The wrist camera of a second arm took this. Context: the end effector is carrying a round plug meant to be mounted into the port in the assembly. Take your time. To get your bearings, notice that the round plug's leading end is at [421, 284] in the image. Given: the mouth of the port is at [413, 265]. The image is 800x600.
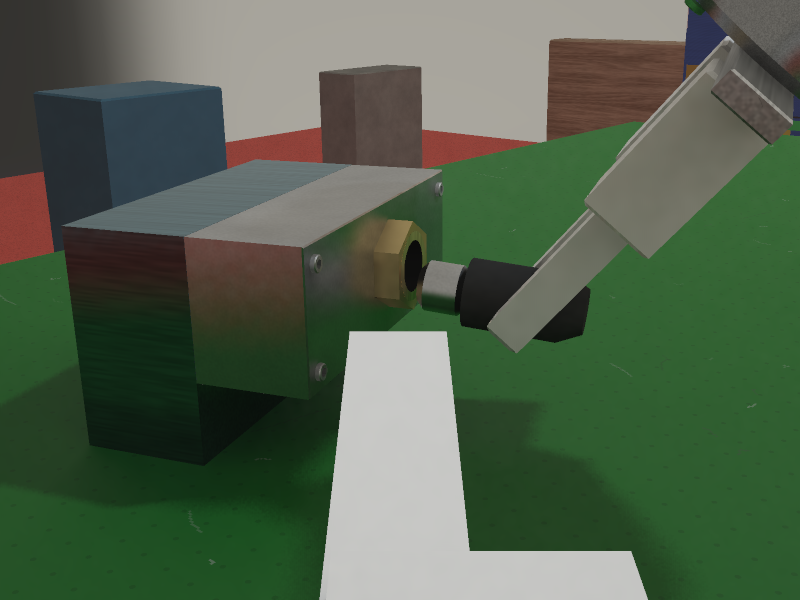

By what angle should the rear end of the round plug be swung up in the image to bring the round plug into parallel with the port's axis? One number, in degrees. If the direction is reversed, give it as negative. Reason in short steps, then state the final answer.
Tip at [421, 284]
30 mm back along its center line: [523, 301]
If it were straight, that would be at [522, 294]
The difference has a component of 7.5 px down in the image
At about 3.58 px/mm, that's 7.5 / 3.58 = 2.1 mm
Its rear end leans asin(2.1 / 30) = 4° that way, so its tip points up in the image
So: 4
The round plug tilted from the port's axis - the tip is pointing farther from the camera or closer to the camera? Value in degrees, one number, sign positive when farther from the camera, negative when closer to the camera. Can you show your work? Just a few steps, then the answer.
If it were straight, the round plug would be seen about 71° from end-on
It's seen about 77° from end-on
Its rear end leans 77 - 71 = 6° farther from the camera, so its tip points closer to the camera
So: -6
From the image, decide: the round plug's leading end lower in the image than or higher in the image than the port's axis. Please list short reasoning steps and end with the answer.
Tip at [421, 284], port at [413, 265]
Gap along the axis ≈ 2.9 mm
Pushed straight in, it lands at [411, 283]
Its miss has a component of 17.3 px down in the image
Scale that way ≈ 3.46 px/mm
Offset = 17.3 / 3.46 = 5.0 mm
So: Lower
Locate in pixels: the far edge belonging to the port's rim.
[421, 266]
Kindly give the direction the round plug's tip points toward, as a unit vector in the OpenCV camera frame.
[-0.96, -0.17, 0.24]
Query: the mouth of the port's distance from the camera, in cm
28.0 cm
